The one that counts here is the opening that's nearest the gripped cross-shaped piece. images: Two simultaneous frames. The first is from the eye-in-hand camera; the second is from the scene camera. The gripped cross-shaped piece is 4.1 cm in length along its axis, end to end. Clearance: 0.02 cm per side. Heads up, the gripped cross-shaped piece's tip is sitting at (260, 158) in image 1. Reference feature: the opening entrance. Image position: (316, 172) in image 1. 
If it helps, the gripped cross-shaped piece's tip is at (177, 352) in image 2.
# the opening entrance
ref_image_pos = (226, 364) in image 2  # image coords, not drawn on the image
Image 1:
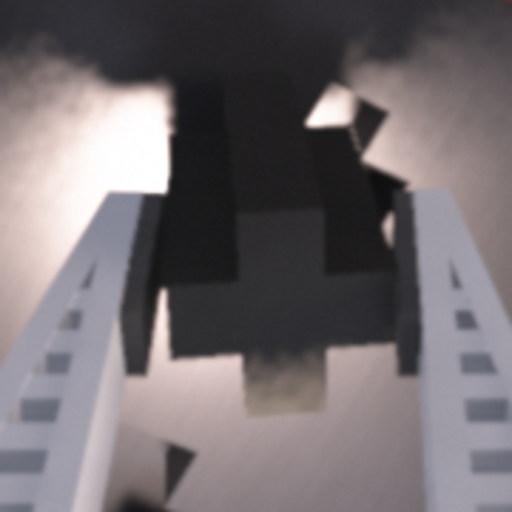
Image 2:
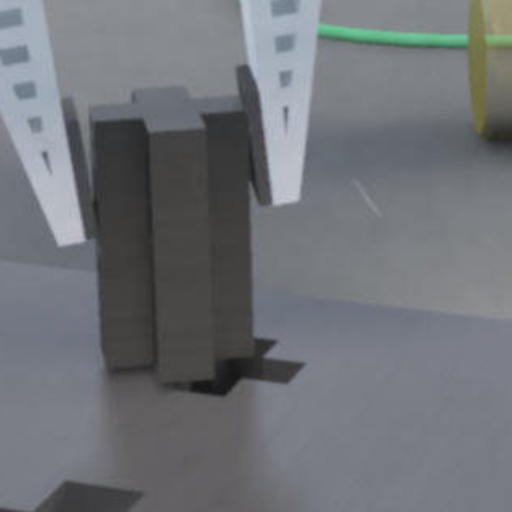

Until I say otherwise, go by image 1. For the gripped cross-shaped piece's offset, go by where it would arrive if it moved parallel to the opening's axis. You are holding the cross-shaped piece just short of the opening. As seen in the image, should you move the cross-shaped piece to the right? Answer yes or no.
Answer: Yes

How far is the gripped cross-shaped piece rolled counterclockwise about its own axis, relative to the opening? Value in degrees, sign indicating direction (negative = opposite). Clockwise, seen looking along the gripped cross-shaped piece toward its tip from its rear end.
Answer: 31

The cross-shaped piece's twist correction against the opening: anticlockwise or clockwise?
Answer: The twist correction is clockwise.

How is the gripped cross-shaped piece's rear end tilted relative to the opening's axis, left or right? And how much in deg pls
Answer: 0 deg

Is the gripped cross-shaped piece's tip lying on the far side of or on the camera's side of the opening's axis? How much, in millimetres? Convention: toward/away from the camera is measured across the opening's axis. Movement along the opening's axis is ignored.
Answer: 4.4 mm to the camera's side

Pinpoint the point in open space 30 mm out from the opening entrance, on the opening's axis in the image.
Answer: (342, 278)

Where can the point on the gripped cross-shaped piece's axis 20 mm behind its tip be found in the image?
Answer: (270, 225)

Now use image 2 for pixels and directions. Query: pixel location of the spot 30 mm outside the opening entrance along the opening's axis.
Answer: (221, 189)

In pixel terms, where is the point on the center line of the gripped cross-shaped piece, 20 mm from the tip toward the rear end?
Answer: (172, 236)

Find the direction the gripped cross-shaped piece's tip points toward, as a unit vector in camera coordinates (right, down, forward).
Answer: [0.02, 0.95, 0.32]

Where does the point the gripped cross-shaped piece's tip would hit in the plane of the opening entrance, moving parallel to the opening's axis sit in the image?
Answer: (177, 360)

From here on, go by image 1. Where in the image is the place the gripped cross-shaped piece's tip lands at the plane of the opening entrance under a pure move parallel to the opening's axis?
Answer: (259, 153)
